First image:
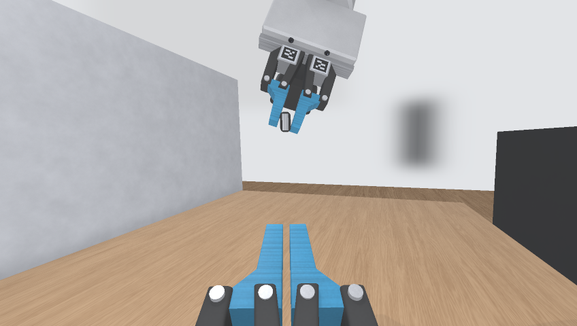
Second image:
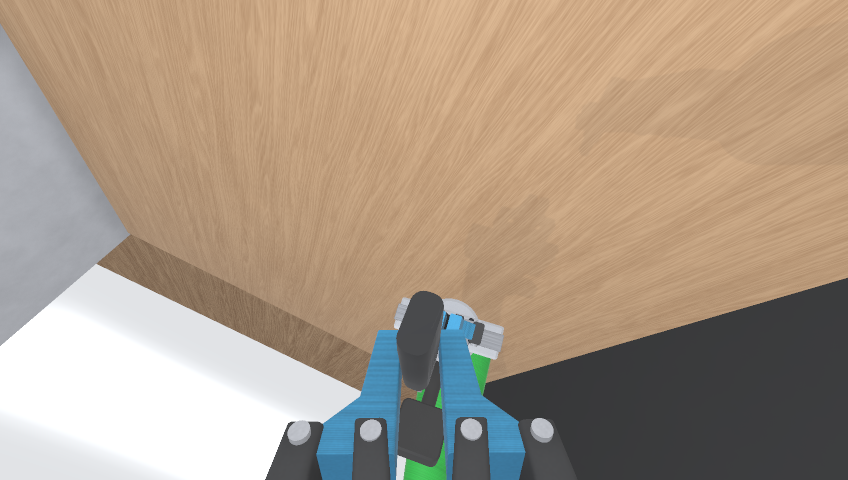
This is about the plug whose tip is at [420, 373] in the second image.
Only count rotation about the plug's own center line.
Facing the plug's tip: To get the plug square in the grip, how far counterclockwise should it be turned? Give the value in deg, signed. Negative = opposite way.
-19.5
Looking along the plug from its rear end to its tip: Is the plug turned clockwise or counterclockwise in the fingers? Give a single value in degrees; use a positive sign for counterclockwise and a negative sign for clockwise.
-19.5
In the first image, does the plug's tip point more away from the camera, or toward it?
toward
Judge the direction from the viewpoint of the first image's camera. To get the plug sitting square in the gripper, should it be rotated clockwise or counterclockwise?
clockwise
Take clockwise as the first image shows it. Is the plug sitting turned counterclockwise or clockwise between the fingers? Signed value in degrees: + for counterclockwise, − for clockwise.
19.5
